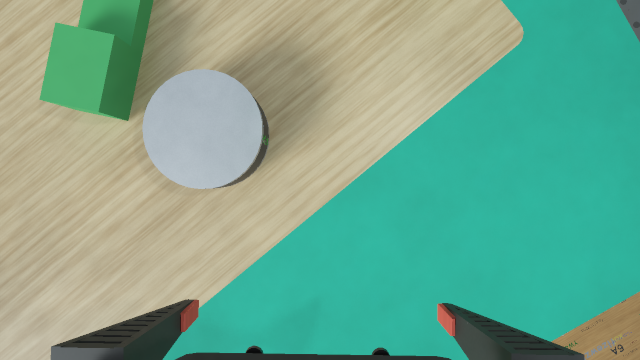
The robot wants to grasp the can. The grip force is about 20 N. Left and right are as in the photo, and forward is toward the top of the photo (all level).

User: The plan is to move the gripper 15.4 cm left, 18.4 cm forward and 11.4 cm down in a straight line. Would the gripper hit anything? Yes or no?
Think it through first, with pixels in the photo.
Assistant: Path of the gripper's tip: (318, 309) to (122, 18)
Height above the table: 12.4 cm to 1.0 cm
After 20.3 cm, a finger hits the stepped plastic block at (73, 65).
Answer: Yes
